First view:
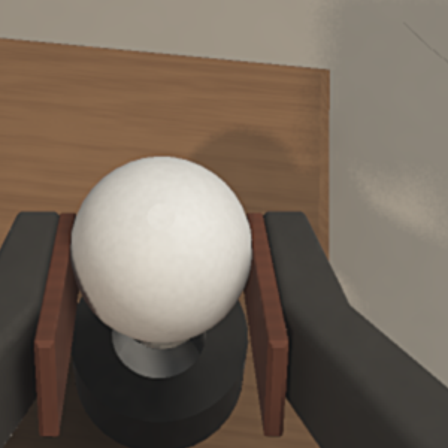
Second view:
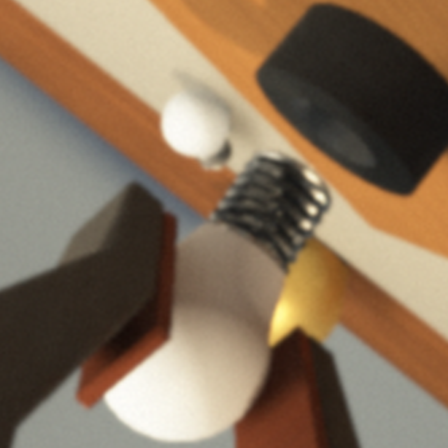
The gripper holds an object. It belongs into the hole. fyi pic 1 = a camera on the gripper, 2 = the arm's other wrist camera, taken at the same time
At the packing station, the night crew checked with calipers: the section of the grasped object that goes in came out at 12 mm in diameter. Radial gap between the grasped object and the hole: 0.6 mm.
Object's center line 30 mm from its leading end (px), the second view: (155, 385)

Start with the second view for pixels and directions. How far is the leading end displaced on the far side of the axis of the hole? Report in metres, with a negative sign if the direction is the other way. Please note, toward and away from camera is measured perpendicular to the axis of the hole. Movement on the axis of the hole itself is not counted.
-0.0002
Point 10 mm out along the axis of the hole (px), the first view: (159, 296)
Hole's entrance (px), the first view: (159, 332)

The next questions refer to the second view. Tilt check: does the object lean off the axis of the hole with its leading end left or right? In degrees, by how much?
Left, 5°

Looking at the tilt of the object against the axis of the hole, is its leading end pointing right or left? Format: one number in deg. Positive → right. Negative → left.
-5
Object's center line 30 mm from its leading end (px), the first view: (161, 232)

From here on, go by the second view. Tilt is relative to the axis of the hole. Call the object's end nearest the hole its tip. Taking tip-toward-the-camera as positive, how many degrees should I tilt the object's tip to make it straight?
13 degrees

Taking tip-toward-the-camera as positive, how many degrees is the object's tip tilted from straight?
-13 degrees
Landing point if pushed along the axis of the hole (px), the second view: (330, 131)
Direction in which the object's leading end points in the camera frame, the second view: [0.54, -0.73, 0.42]
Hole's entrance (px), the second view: (332, 132)
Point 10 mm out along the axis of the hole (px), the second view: (283, 193)
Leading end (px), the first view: (161, 305)
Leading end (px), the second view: (292, 178)
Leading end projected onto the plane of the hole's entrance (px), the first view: (161, 333)
